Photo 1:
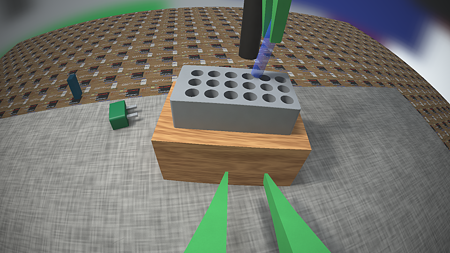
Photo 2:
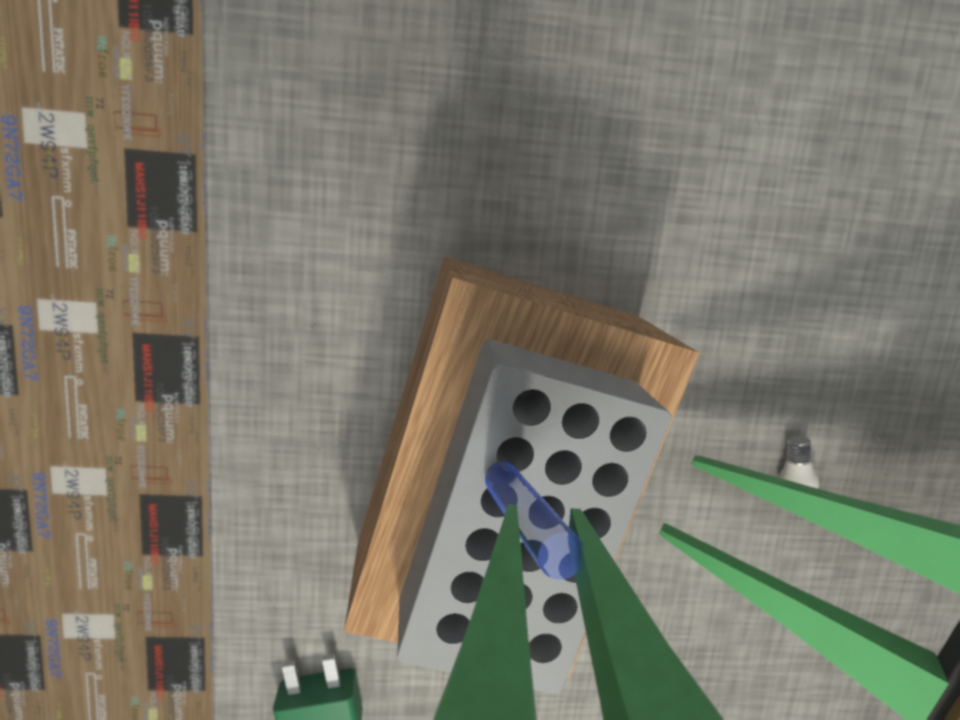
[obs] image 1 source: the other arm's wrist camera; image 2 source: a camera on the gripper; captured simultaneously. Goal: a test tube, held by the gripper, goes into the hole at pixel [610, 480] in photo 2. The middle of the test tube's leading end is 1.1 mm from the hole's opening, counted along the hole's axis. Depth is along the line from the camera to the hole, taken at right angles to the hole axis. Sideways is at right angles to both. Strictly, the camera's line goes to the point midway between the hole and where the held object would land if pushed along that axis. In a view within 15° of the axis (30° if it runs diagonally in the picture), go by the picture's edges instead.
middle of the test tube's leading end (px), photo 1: (256, 75)
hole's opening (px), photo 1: (269, 97)
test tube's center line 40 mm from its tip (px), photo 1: (268, 43)
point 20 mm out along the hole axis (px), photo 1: (273, 80)
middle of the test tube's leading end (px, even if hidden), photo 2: (501, 477)
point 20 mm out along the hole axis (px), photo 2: (627, 505)
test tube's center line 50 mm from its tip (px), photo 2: (539, 527)
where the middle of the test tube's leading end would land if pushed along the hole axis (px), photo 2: (500, 476)
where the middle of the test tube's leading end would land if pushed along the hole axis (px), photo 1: (256, 76)
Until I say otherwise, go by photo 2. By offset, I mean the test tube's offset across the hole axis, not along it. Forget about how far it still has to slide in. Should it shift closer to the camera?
No
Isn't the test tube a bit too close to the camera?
Yes
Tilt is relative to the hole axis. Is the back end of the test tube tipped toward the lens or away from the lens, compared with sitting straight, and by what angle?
Toward the lens, 5.8°
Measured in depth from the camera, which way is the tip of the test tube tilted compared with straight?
Away from the camera
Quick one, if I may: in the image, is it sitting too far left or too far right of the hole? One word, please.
left
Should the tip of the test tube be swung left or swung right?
It should be swung right.
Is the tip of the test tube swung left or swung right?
It's swung left.
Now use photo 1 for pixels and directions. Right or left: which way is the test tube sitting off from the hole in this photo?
left
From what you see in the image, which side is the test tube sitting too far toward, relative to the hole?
The left
